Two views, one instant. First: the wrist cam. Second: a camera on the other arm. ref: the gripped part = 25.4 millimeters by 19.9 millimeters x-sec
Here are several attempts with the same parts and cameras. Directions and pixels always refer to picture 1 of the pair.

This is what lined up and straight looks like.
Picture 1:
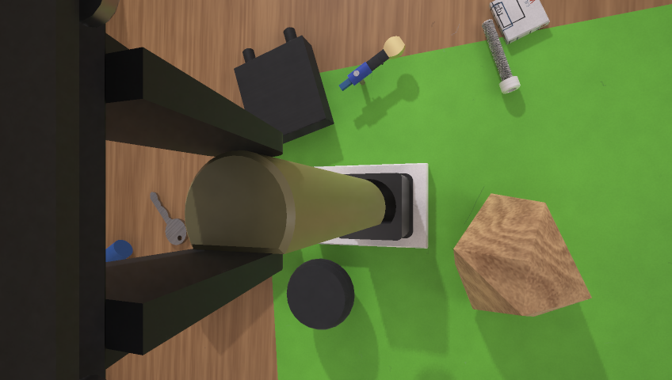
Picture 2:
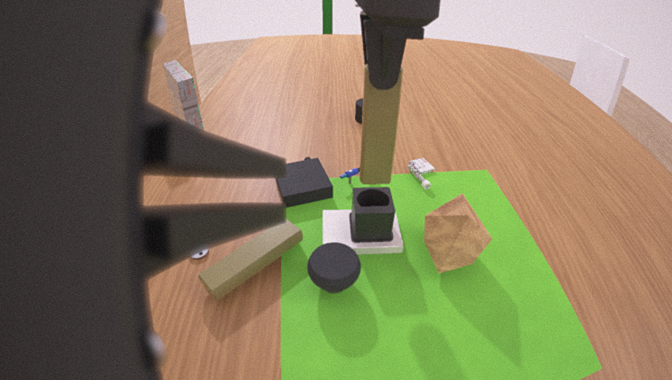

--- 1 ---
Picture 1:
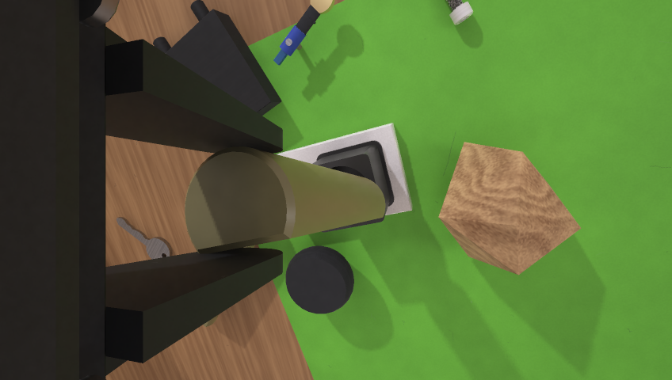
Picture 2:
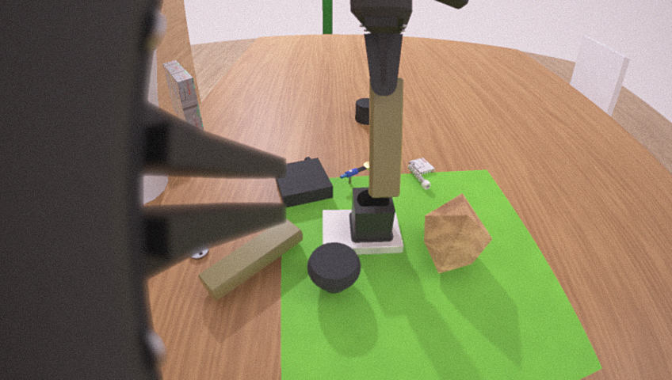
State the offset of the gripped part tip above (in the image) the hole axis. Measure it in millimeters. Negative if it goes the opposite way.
-1.8

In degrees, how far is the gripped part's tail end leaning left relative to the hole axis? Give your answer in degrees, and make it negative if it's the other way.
5

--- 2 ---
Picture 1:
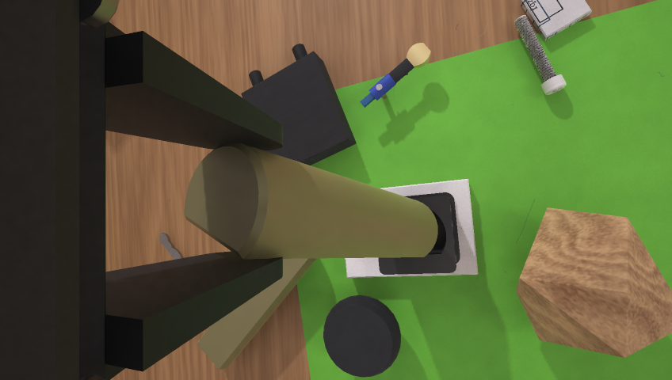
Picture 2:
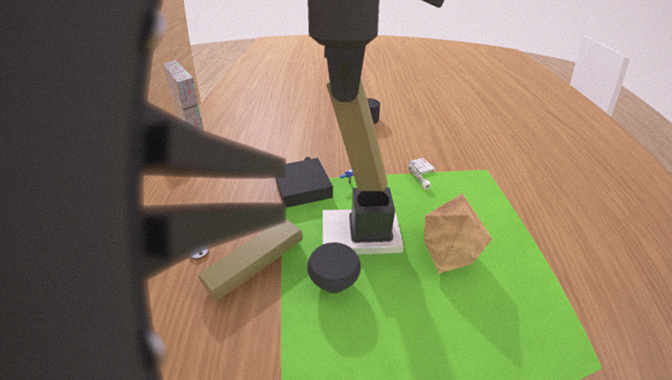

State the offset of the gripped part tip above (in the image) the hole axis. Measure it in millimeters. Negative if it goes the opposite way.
3.3

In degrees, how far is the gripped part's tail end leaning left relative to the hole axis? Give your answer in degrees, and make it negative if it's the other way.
17

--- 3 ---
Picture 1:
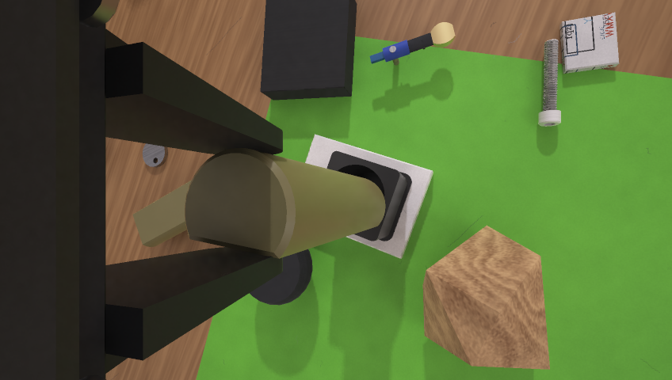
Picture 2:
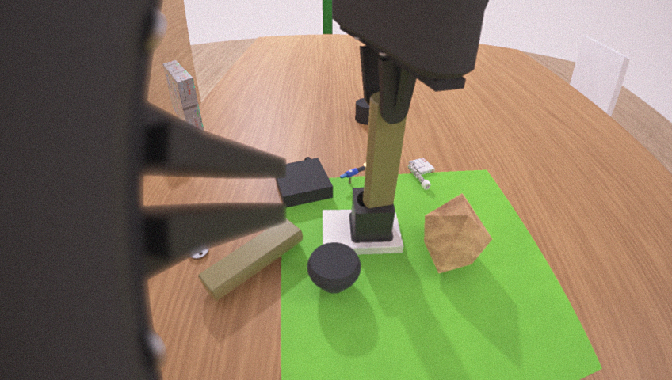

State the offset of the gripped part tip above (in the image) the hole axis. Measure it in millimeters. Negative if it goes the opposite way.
-5.0

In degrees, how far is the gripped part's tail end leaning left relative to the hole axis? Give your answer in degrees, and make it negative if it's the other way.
1
